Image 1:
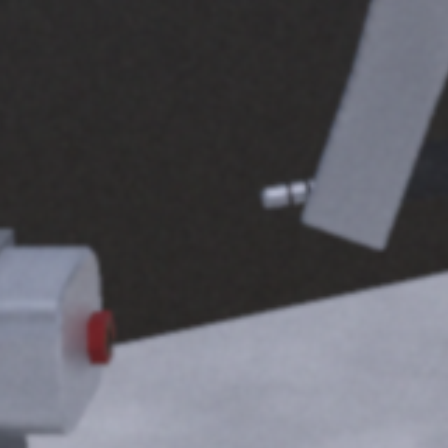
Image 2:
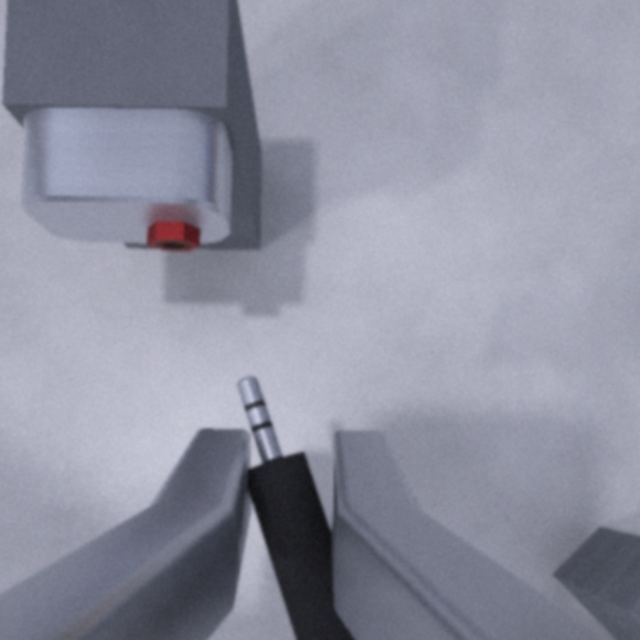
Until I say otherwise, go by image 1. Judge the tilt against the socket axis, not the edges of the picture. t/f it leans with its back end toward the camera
false
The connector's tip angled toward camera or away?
toward
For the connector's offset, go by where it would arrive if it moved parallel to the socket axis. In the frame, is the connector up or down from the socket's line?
It's up from the line in the frame.
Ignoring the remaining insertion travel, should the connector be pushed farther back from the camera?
No.
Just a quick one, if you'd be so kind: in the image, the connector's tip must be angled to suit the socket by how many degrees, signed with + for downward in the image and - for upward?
-10.3°
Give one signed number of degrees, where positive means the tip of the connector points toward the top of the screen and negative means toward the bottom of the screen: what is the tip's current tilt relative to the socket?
-10.3
